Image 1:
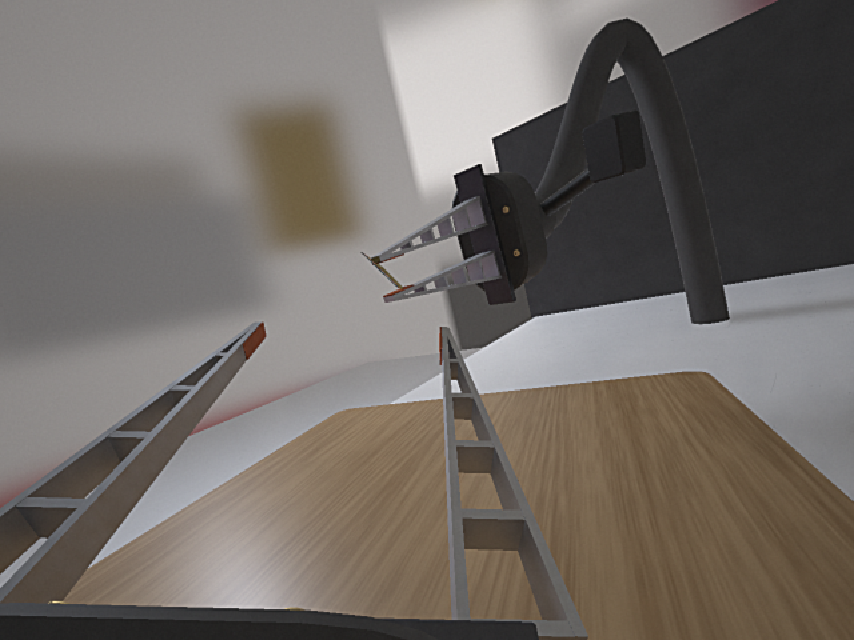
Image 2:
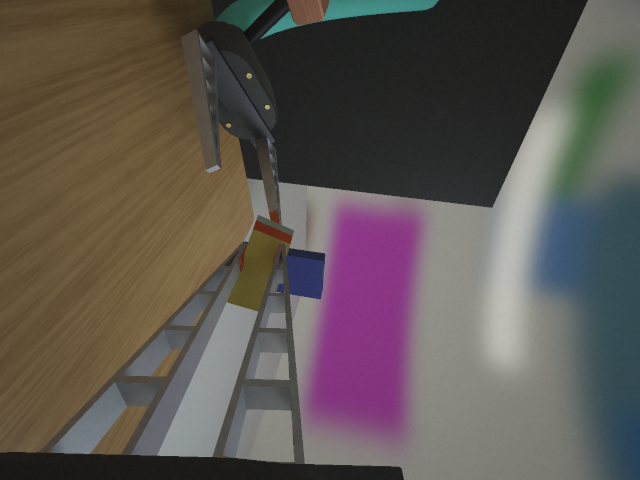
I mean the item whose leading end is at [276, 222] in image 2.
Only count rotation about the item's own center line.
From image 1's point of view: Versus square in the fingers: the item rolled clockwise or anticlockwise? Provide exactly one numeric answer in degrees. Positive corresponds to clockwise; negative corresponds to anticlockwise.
-29
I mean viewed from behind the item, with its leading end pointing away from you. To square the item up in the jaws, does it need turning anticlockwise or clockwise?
anticlockwise
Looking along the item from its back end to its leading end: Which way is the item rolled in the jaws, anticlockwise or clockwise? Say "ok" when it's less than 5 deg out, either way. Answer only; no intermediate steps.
clockwise
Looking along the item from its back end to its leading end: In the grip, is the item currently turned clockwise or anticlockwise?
clockwise
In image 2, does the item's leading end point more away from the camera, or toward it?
away
